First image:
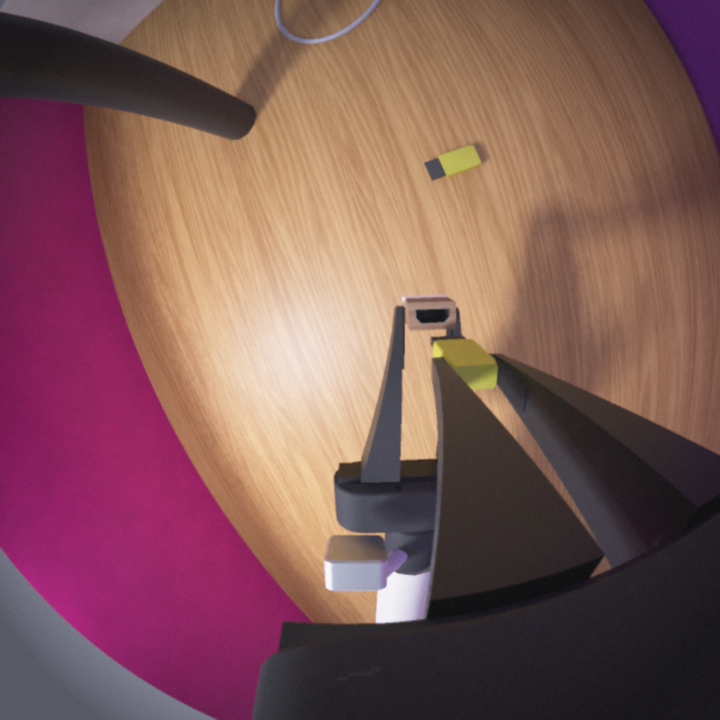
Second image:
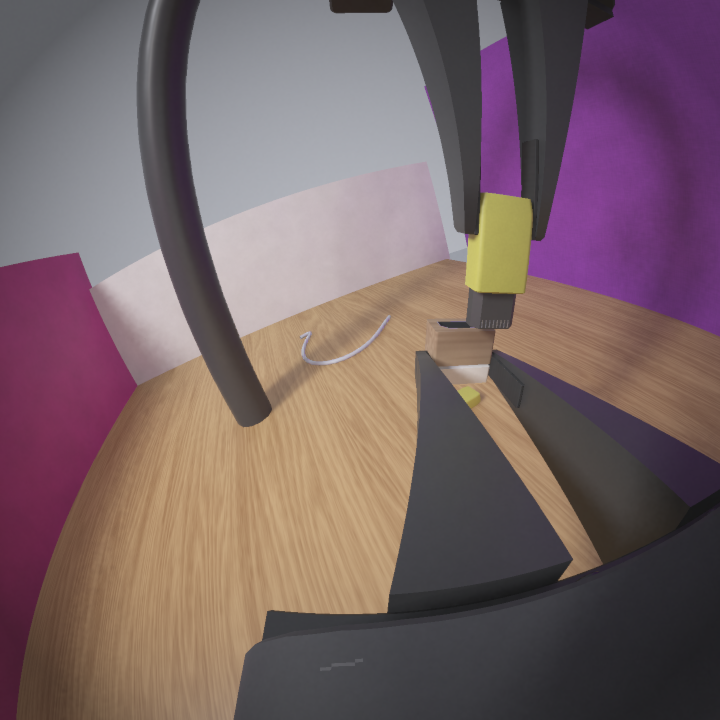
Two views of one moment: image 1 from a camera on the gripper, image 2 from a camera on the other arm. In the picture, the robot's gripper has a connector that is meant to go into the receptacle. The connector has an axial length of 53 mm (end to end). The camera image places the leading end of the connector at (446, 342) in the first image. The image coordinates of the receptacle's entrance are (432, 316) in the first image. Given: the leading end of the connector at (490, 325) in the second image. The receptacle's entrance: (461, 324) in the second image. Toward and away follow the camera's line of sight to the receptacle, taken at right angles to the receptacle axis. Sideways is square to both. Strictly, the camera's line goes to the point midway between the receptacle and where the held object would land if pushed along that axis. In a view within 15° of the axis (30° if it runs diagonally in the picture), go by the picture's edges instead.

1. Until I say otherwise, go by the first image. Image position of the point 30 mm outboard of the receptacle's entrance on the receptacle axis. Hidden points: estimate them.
(445, 329)
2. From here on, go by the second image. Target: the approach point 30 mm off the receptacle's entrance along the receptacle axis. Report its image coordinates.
(466, 258)
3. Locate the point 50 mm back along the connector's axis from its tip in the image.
(501, 202)
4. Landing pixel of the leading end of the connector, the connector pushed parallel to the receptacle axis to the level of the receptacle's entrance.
(488, 336)
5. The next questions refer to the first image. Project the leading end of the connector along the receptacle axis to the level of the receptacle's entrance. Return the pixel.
(444, 339)
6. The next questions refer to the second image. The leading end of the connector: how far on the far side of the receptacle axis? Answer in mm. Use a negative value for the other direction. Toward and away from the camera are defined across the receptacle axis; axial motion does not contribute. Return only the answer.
-10
